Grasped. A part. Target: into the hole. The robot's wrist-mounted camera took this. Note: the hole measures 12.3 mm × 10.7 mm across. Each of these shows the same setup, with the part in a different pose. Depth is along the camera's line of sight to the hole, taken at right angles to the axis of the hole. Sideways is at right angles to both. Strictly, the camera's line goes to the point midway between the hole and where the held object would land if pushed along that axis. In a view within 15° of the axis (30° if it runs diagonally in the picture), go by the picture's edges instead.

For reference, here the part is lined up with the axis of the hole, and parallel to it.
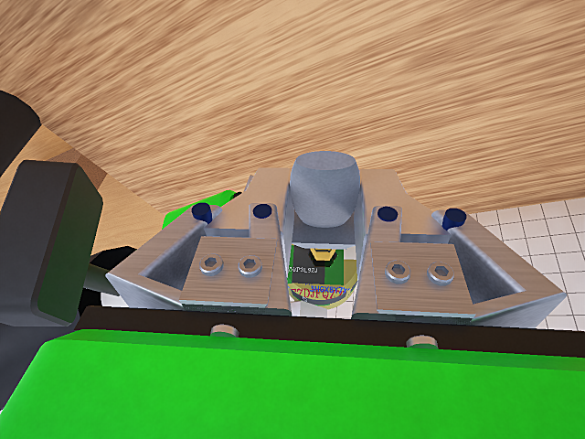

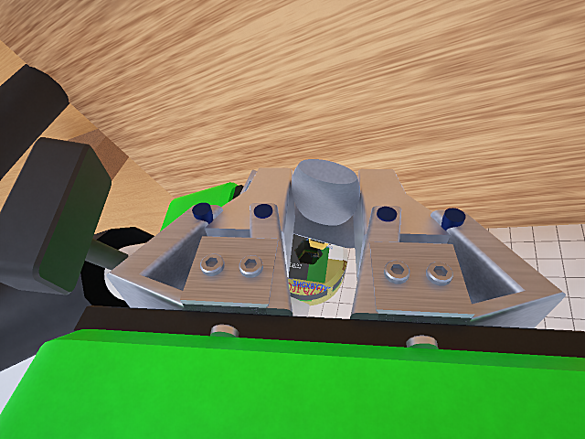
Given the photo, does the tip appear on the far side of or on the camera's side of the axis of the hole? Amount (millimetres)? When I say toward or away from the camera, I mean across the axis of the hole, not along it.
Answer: Far side, 2.3 mm
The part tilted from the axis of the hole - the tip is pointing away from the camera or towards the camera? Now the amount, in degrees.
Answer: Away, 7°
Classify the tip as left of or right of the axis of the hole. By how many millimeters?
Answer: Right, 4.8 mm
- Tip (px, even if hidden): [319, 238]
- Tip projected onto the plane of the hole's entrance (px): [319, 246]

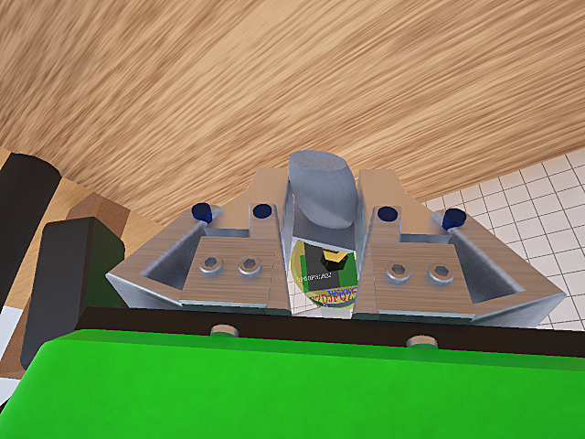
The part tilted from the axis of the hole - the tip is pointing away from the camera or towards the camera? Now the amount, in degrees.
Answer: Towards, 1°
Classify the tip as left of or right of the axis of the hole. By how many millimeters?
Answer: Right, 1.4 mm
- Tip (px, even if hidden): [334, 250]
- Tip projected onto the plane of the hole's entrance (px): [337, 258]

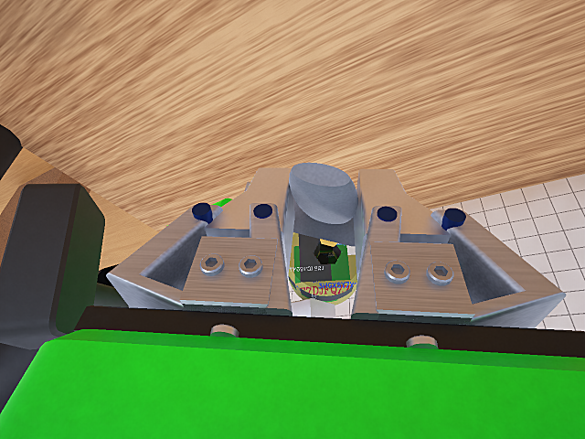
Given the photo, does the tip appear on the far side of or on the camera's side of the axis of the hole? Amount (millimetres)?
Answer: Far side, 3.6 mm
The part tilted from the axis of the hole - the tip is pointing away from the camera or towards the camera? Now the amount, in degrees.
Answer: Away, 9°
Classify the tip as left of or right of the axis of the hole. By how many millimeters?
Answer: Right, 0.7 mm
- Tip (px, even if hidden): [330, 235]
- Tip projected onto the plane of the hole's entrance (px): [329, 244]

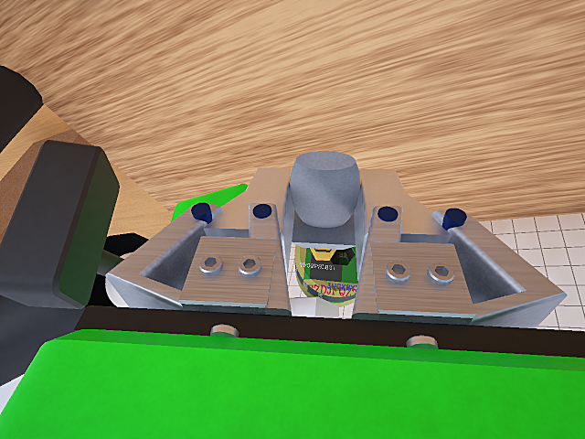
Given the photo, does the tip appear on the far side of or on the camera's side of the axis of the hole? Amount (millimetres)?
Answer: Camera's side, 3.7 mm
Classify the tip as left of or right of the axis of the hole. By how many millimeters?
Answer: Left, 7.4 mm
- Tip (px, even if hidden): [323, 250]
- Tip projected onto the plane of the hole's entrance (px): [321, 256]

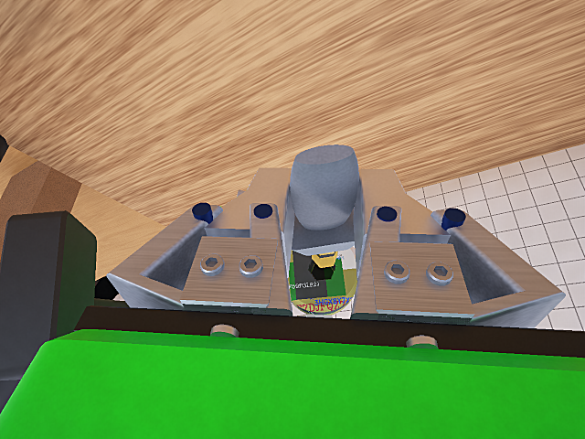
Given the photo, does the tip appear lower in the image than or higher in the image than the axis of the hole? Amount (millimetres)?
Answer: Higher, 1.4 mm
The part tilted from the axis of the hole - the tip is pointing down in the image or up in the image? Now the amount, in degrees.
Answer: Down, 9°
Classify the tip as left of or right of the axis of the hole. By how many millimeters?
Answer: Right, 1.2 mm
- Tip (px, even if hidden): [324, 257]
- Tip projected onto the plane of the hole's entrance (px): [324, 264]

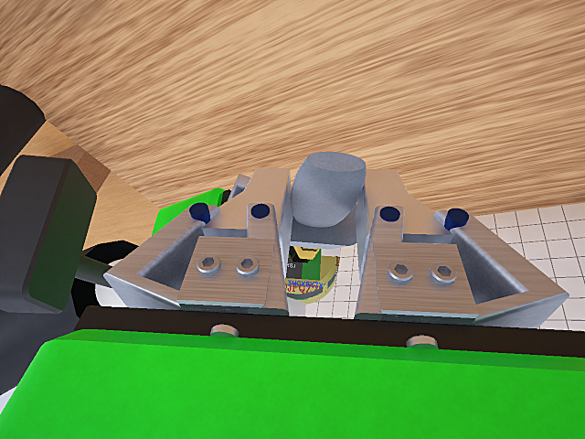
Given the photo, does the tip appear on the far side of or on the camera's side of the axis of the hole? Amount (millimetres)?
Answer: Camera's side, 3.5 mm
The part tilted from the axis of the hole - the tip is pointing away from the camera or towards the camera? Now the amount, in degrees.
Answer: Away, 2°
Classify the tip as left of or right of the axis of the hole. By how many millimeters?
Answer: Right, 2.3 mm
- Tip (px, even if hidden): [306, 248]
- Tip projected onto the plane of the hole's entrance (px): [307, 257]

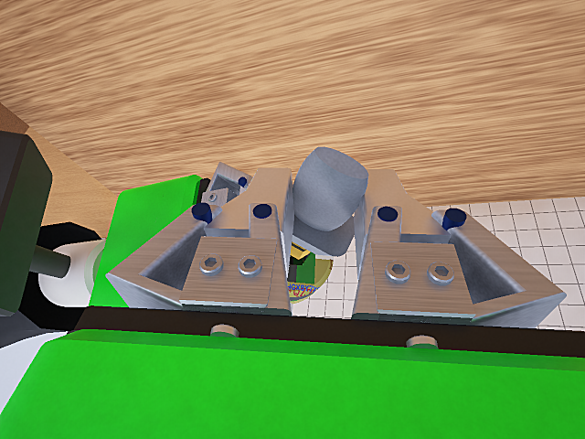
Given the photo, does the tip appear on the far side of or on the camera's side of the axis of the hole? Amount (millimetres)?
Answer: Camera's side, 0.1 mm
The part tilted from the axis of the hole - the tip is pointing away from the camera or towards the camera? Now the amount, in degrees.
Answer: Towards, 3°
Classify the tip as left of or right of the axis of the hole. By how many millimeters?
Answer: 0.0 mm
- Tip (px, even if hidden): [297, 247]
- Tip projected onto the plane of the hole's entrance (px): [295, 252]
